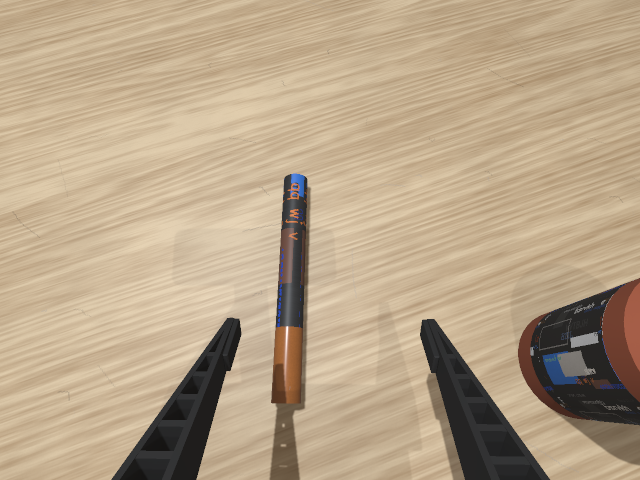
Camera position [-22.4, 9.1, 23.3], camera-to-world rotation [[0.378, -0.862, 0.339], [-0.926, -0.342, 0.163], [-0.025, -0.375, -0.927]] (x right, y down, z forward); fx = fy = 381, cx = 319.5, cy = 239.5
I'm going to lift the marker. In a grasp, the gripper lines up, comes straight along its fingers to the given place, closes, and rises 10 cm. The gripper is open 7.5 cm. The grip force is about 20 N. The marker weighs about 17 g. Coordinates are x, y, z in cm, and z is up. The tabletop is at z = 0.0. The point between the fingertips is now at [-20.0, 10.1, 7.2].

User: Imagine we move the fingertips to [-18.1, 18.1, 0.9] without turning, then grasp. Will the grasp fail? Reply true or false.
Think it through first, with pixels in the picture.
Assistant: Open fingertips: [161, 266] and [281, 266]
Their height above the table: 0.9 cm
Way in: a finger hits the marker at [287, 286].
Answer: true
